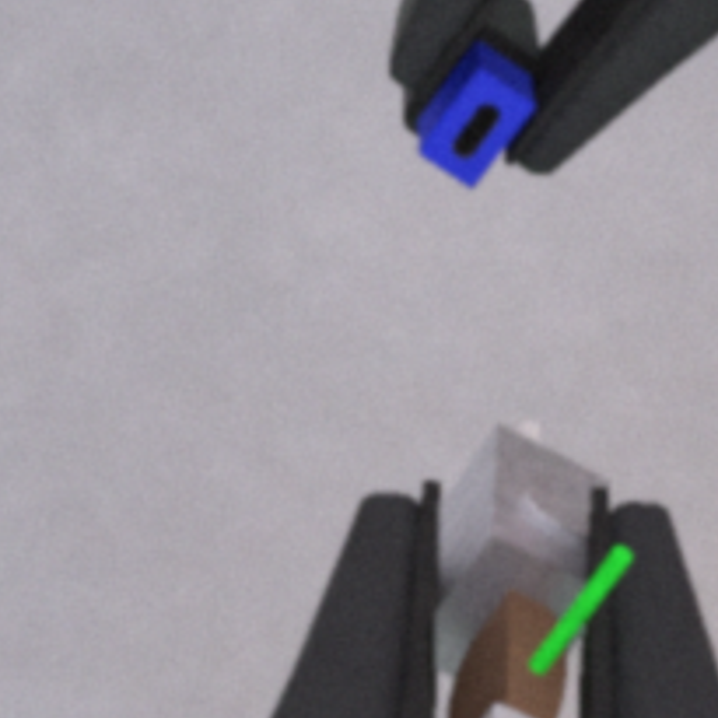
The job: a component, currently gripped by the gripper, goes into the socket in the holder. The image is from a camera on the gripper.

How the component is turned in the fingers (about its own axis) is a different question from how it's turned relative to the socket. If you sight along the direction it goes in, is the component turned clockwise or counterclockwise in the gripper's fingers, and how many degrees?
Clockwise, 29 degrees
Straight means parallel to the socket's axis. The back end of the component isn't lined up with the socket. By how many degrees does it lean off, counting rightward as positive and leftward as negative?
-4°
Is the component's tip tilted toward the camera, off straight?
Yes.
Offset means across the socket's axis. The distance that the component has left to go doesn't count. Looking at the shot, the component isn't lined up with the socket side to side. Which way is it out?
Right
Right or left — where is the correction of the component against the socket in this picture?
Left
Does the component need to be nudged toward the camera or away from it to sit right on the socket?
Away from it
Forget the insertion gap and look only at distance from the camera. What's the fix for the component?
Move it away from the camera.
